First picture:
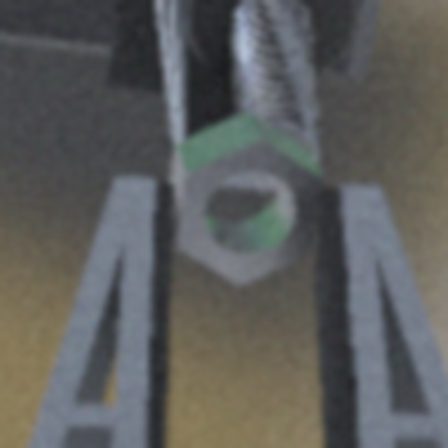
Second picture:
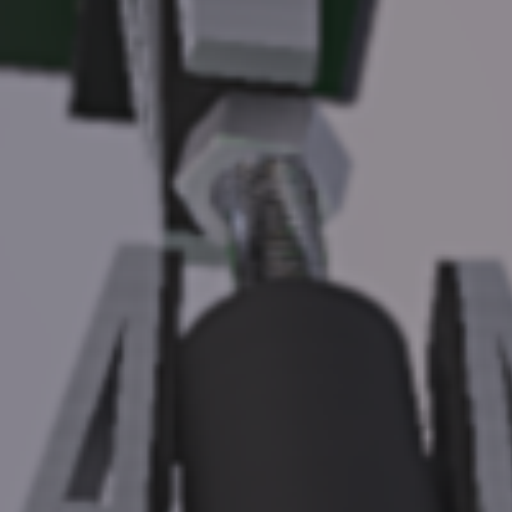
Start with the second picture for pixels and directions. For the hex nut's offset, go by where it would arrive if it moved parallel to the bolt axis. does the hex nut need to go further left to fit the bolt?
no
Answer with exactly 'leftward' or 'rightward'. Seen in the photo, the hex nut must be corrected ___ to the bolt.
rightward
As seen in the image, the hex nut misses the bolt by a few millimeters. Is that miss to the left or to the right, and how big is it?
To the left, 1 mm
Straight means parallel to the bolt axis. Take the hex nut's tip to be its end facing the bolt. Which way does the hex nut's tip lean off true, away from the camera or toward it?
Away
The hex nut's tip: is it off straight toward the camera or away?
Away, by 5°.
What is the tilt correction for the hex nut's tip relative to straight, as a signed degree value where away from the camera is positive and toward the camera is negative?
-5°
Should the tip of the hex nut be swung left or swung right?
It should be swung right.
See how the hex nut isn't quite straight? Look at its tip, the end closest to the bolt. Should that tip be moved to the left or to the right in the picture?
Right
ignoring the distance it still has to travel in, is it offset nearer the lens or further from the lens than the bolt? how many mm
further from the lens, 3 mm
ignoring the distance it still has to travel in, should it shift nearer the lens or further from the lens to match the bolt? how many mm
nearer the lens, 3 mm
